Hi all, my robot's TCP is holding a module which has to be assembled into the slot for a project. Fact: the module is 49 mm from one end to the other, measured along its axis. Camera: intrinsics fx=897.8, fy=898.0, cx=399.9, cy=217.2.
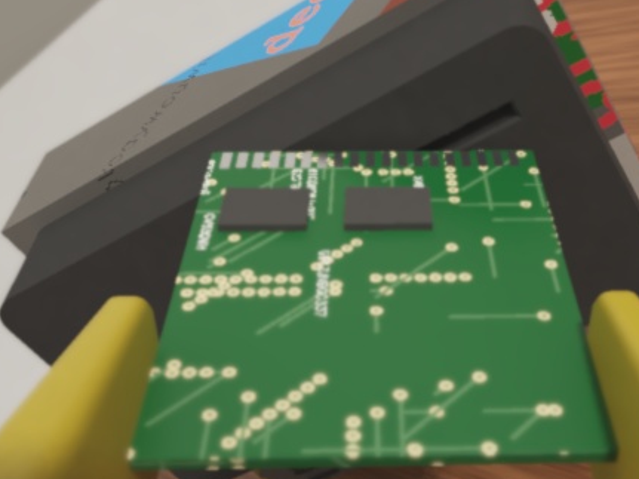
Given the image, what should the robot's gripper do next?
Turn the module 31° anticlockwise, as seen from its back end. Shift the module 5.0 mm further from the camera. Then slide it straight in.
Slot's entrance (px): (374, 182)
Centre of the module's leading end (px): (373, 156)
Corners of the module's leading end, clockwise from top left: (213, 151), (530, 149), (529, 160), (215, 162)
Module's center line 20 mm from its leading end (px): (373, 250)
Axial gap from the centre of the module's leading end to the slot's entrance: 1.5 mm
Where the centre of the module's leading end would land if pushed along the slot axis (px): (373, 150)
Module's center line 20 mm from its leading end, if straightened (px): (373, 250)
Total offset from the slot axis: 5.0 mm
